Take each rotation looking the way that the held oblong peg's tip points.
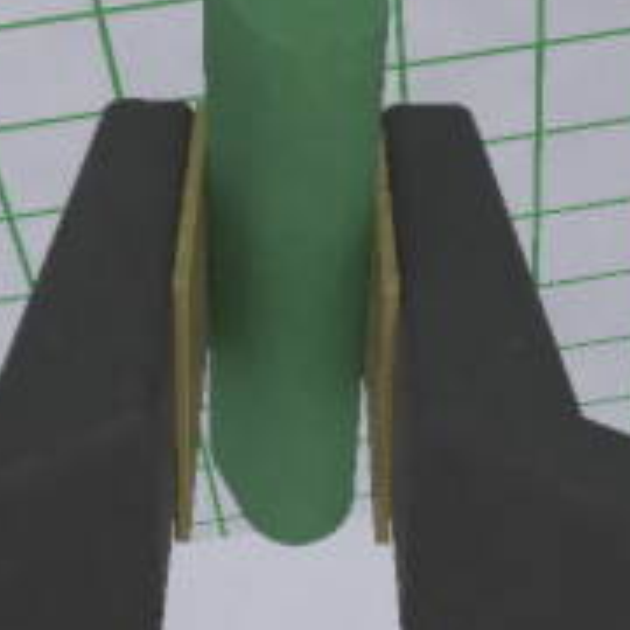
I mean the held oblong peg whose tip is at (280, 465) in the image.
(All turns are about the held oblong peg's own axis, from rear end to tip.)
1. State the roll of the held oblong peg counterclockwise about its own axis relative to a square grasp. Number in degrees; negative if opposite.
30
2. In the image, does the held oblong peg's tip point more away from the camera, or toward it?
Away
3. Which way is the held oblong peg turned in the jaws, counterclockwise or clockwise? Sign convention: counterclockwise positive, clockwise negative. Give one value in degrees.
30
